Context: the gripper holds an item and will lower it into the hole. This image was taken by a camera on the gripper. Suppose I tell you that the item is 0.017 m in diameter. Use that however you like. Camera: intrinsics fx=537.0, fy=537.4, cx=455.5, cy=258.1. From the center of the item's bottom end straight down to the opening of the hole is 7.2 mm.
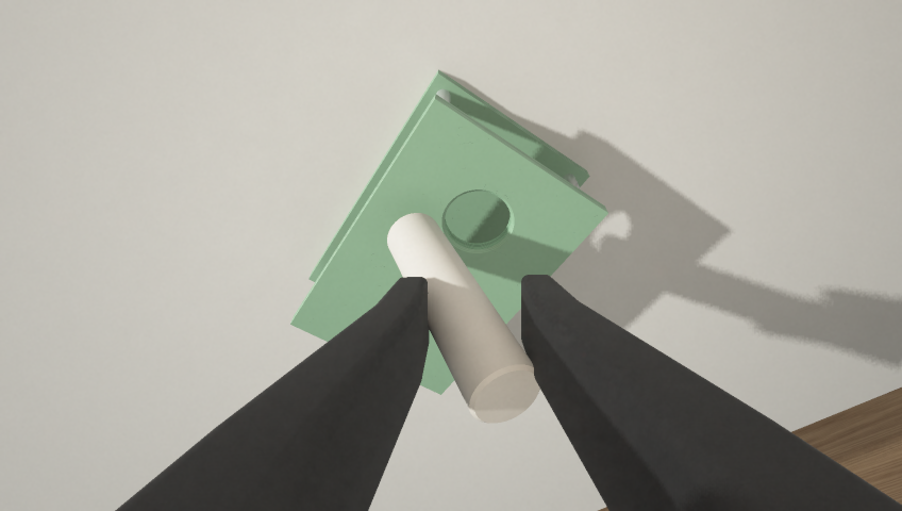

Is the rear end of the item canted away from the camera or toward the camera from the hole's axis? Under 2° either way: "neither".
neither

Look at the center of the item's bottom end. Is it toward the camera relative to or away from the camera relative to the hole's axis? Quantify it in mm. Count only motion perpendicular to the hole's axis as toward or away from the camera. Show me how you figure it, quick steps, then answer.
Tip at (412,235), hole at (478,222)
Gap along the axis ≈ 7.2 mm
Pushed straight in, it lands at (414,224)
Its miss has a component of 4.3 px away from the camera
Scale that way ≈ 2.7 px/mm
Offset = 4.3 / 2.7 = 1.6 mm
Answer: away, 1.6 mm

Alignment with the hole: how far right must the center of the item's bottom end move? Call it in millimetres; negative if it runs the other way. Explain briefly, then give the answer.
Tip at (412,235), hole at (478,222)
Gap along the axis ≈ 7.2 mm
Pushed straight in, it lands at (414,224)
Its miss has a component of 63.6 px left
Scale that way ≈ 3.07 px/mm
Offset = 63.6 / 3.07 = 20.7 mm
Answer: 20.7

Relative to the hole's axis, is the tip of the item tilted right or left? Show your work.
Tip at (412,235)
50 mm back along its center line: (472,336)
If it were straight, that would be at (397,342)
The difference has a component of 73.7 px right
At about 4.18 px/mm, that's 73.7 / 4.18 = 17.6 mm
Its rear end leans asin(17.6 / 50) = 21° that way, so its tip points left
Answer: left
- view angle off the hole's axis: 29°
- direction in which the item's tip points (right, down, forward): [-0.35, -0.52, 0.78]
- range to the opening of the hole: 17.5 cm
